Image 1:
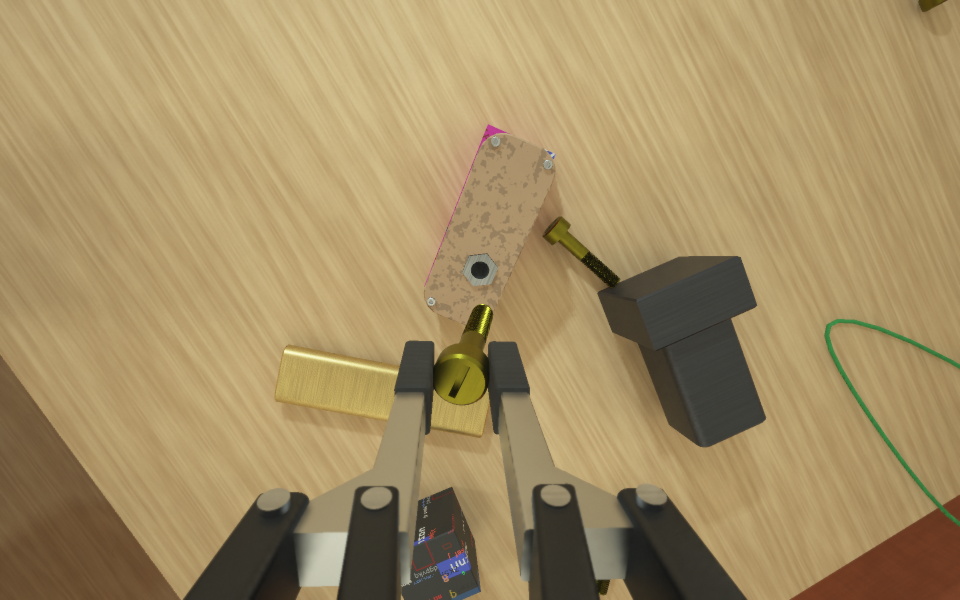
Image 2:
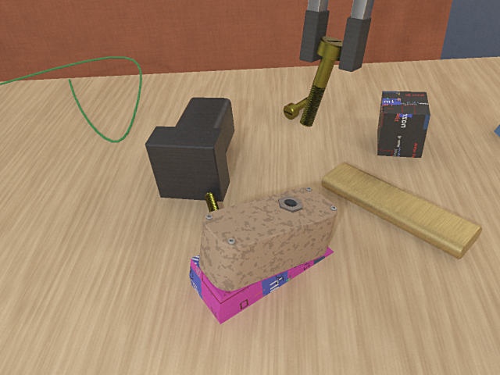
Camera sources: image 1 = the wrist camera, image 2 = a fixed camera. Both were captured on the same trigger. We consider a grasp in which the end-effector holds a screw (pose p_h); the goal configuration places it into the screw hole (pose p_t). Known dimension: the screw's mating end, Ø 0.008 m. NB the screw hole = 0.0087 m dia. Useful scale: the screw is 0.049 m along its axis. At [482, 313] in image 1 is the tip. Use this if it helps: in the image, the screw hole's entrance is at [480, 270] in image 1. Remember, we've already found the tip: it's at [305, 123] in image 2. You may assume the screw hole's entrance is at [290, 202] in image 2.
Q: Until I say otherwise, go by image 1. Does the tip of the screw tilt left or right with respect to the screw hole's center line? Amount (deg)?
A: right, 7°
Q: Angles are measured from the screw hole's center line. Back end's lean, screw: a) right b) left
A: b
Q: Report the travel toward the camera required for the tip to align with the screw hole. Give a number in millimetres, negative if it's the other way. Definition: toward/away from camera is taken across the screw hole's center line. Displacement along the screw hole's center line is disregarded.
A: 1
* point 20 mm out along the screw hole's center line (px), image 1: [479, 282]
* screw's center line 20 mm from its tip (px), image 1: [474, 336]
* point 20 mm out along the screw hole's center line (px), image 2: [296, 176]
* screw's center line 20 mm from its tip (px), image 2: [316, 92]
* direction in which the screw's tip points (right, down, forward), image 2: [-0.23, 0.79, 0.56]
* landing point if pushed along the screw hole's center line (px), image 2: [288, 201]
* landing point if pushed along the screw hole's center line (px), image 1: [483, 271]
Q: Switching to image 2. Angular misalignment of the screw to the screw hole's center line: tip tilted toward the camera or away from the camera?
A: away
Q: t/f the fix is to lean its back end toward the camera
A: false
